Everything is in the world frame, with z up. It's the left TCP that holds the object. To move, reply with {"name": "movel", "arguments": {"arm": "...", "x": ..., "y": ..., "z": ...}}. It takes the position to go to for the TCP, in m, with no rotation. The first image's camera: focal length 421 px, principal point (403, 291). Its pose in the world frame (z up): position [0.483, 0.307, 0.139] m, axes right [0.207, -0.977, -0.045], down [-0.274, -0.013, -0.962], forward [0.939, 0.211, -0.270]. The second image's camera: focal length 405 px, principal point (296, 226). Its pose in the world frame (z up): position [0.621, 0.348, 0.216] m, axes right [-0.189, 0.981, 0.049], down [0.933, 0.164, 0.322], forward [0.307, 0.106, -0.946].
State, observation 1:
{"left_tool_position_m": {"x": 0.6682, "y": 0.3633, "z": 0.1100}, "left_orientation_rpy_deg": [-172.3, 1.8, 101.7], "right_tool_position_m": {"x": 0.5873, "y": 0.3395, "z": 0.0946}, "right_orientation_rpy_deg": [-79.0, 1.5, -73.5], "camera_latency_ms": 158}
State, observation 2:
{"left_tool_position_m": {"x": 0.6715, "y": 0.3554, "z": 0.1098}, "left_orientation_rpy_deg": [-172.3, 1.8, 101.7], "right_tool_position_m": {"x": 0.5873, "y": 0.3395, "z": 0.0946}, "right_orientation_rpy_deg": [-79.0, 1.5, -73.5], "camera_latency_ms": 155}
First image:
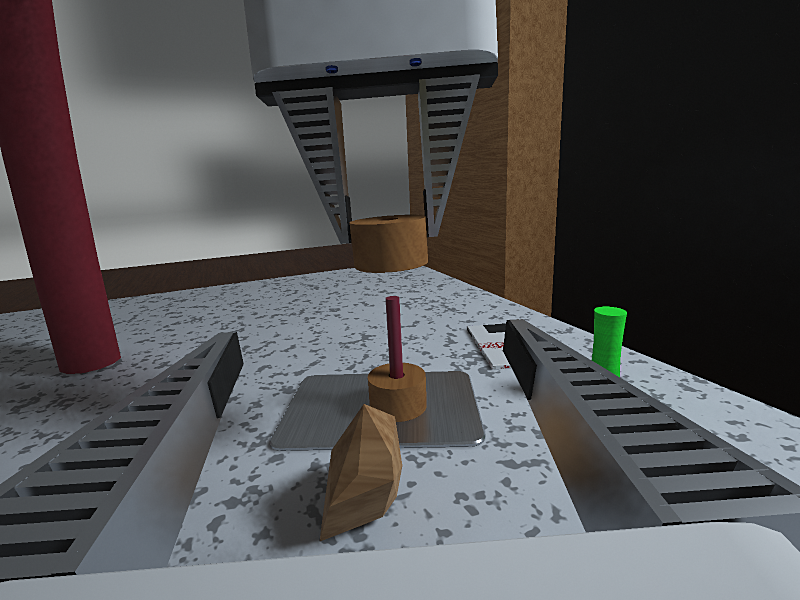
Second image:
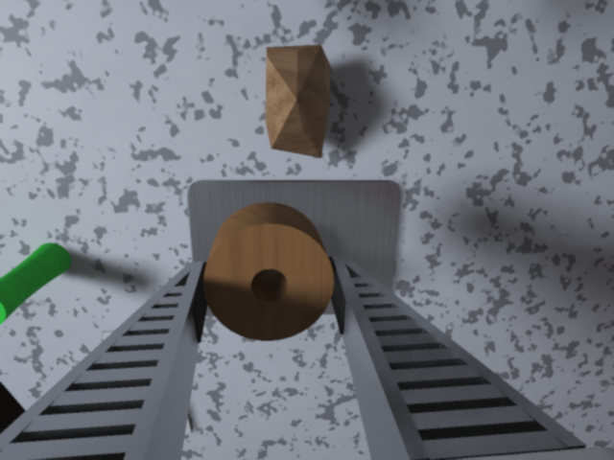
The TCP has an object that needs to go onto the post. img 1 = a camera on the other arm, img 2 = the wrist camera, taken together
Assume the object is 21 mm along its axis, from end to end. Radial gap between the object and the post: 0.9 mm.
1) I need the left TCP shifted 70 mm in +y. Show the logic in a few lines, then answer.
Now at {"x": 0.6715, "y": 0.3554, "z": 0.1098}
Move by {"x": 0.0000, "y": 0.0700, "z": 0.0000}
x: 0.6715 + 0.0000 = 0.6715
y: 0.3554 + 0.0700 = 0.4254
z: 0.1098 + 0.0000 = 0.1098
Answer: {"name": "movel", "arguments": {"arm": "left", "x": 0.6715, "y": 0.4254, "z": 0.1098}}

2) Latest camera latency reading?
155 ms
